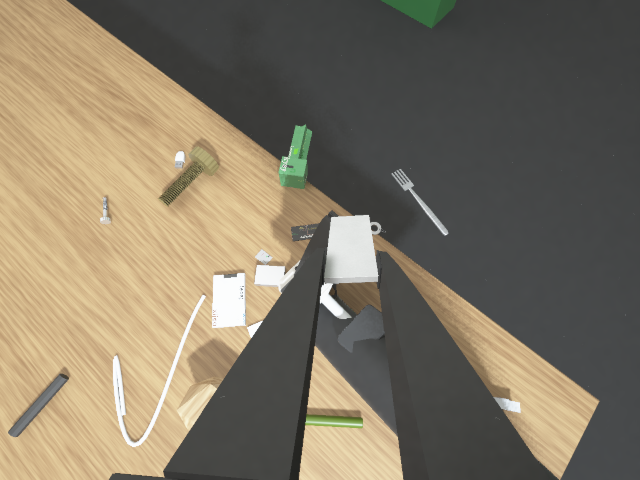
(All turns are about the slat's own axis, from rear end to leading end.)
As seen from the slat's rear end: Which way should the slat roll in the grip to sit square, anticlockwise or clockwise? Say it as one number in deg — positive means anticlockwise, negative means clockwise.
-7

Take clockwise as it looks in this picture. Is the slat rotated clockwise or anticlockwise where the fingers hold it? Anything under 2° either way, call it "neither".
Anticlockwise

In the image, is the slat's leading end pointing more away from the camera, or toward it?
Away
